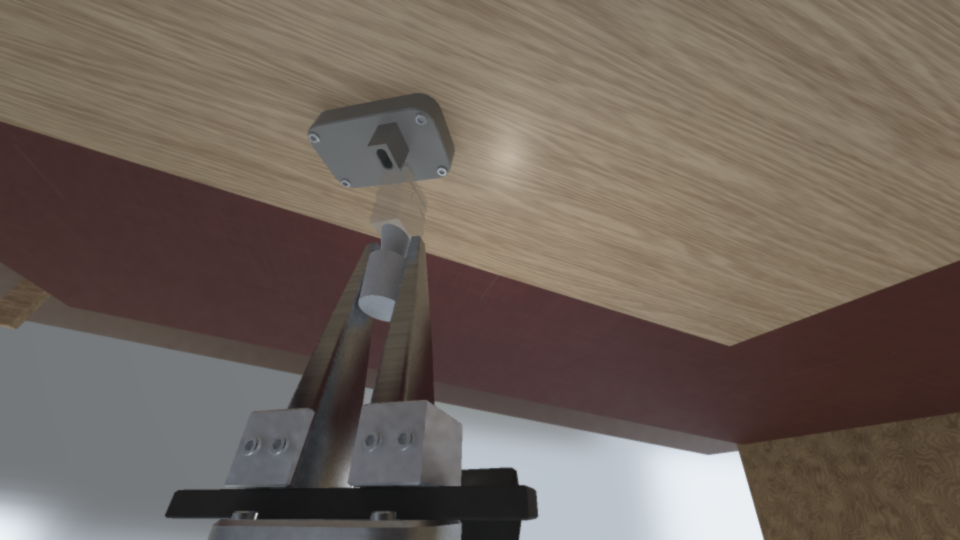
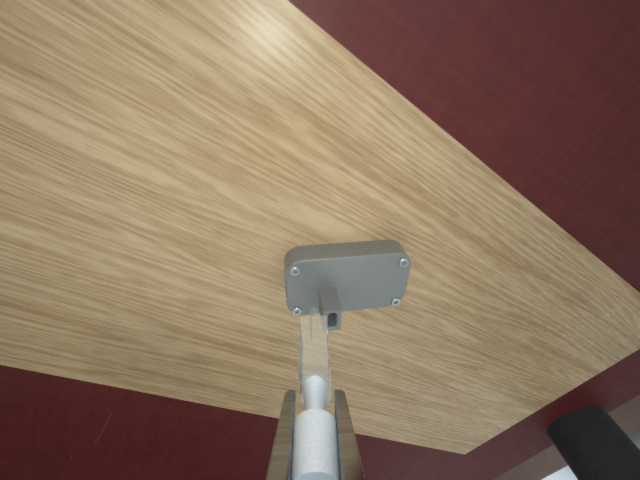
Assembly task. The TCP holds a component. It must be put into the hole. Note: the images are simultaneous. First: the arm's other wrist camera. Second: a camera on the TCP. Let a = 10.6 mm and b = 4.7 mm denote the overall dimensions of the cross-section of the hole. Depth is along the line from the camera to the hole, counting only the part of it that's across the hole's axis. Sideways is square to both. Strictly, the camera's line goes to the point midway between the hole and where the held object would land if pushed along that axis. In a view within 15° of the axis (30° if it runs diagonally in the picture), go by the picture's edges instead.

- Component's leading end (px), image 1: [408, 170]
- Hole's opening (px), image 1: [384, 159]
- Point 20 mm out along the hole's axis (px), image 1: [370, 189]
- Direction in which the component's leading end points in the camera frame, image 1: [0.00, -0.81, 0.58]
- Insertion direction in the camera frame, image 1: [0.12, -0.80, 0.59]
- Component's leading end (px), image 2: [314, 313]
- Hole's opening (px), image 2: [332, 320]
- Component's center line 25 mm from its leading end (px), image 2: [314, 356]
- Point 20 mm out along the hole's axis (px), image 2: [339, 353]
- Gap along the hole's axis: 0 mm
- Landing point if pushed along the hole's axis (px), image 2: [314, 313]
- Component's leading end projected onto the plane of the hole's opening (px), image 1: [409, 169]

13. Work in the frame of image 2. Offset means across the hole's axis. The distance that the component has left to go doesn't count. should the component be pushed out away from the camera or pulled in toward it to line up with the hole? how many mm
pushed out away from the camera, 8 mm

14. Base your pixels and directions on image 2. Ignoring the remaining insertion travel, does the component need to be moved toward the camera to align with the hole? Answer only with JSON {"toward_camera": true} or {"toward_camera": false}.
{"toward_camera": false}

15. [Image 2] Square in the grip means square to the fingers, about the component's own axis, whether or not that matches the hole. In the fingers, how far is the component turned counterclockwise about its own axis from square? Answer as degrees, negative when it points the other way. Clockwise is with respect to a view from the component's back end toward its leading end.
2

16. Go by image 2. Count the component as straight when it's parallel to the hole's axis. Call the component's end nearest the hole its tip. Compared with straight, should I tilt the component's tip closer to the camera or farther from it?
Closer to the camera.

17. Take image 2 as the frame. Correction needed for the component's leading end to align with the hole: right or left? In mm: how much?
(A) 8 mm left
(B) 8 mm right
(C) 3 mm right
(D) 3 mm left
B

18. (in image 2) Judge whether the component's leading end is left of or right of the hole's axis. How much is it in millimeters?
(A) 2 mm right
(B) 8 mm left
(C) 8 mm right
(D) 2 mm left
B

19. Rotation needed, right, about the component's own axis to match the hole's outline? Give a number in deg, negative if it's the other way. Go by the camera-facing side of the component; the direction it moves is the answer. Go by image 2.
2

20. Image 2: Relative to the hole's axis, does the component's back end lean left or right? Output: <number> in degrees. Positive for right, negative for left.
-6

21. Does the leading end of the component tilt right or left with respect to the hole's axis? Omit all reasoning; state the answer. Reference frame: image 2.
Right

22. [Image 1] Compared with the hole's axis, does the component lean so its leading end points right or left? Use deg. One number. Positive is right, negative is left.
-7

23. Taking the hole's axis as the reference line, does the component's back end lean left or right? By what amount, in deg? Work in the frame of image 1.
7 degrees right
